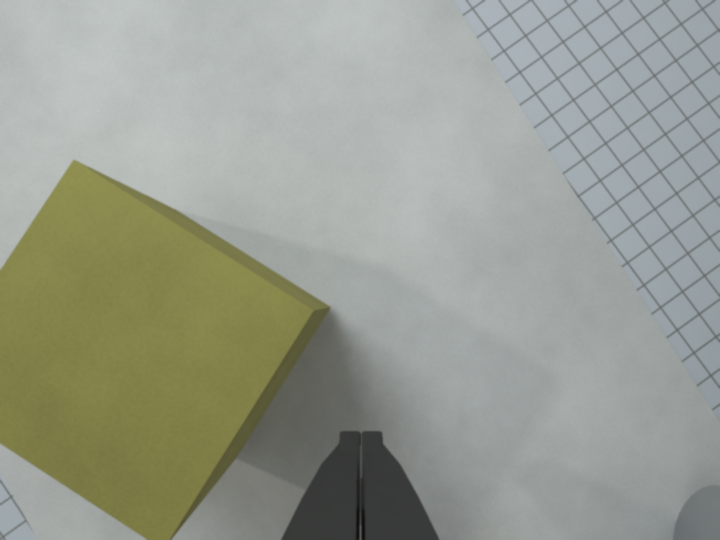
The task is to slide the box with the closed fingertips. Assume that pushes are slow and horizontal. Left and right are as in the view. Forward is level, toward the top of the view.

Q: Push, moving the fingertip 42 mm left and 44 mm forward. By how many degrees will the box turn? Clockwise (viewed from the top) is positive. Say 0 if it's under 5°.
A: -24

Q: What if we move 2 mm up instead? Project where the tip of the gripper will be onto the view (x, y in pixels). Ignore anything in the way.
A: (361, 447)

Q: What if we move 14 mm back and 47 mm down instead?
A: (361, 450)

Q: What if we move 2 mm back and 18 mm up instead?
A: (360, 470)

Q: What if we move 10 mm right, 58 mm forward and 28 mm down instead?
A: (389, 259)

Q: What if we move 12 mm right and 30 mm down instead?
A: (394, 423)
